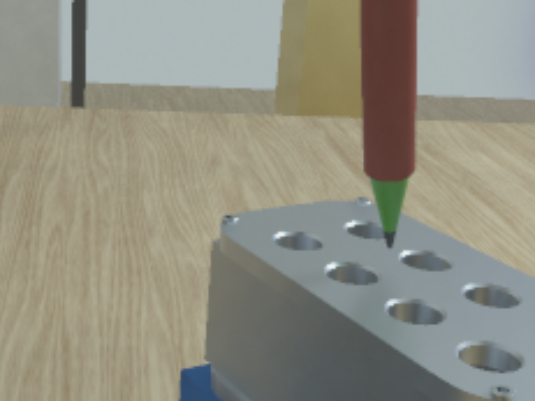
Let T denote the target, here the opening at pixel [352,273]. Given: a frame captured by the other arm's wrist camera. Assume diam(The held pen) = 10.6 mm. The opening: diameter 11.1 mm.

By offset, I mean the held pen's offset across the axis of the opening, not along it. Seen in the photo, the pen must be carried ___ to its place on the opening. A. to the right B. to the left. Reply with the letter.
B

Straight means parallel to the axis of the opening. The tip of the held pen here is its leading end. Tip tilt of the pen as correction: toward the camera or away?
As correction, the tip should be tilted 17° toward the camera.

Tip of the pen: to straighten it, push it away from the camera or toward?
Toward

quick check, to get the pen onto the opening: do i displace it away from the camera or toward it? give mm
toward the camera, 7.5 mm

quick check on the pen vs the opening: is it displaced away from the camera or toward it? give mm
away from the camera, 7.5 mm

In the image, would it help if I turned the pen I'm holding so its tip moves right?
No

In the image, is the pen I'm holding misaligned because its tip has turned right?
Yes
